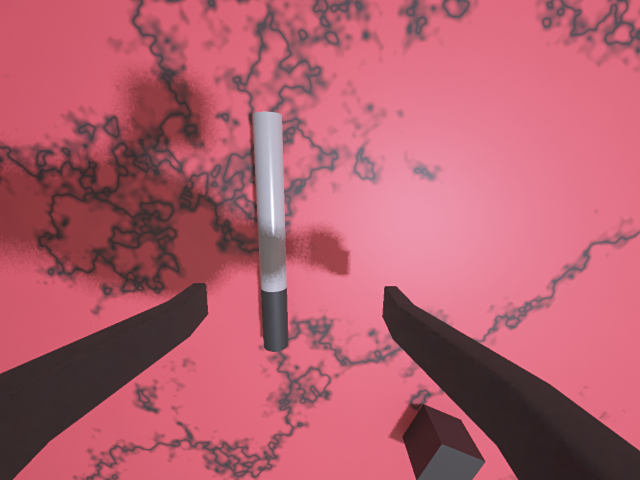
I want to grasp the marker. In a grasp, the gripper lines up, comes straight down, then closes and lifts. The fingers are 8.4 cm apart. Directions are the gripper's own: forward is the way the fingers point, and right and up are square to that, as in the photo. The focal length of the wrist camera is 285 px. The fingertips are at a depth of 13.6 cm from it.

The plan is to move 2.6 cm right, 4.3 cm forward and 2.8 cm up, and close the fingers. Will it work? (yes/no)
no
